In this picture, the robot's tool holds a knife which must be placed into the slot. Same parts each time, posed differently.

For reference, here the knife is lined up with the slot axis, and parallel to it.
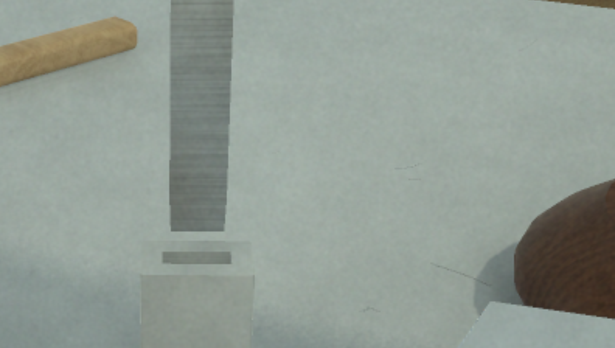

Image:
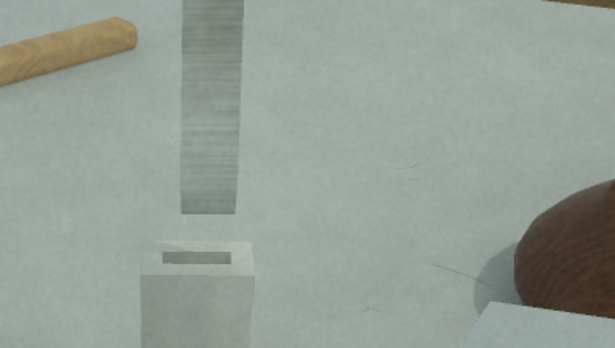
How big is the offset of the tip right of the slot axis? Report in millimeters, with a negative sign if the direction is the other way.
2.2
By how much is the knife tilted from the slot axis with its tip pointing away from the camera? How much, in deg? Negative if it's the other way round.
-8

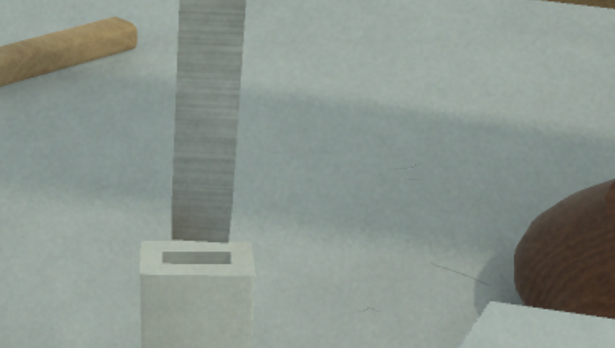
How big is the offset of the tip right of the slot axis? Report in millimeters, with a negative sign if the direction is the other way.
0.7
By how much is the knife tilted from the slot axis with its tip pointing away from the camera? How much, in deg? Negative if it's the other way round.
-2

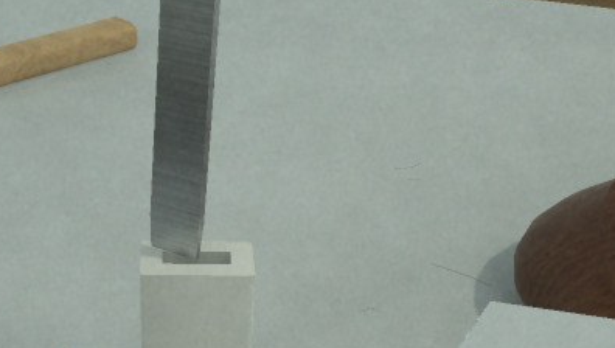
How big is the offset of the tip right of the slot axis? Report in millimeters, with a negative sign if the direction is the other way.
-4.8
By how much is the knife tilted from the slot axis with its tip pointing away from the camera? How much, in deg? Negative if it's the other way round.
-2

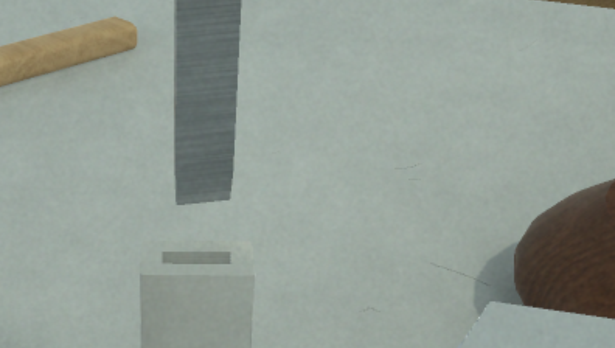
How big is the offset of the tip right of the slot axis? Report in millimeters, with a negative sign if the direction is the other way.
1.1
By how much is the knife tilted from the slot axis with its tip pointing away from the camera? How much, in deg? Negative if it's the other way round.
13
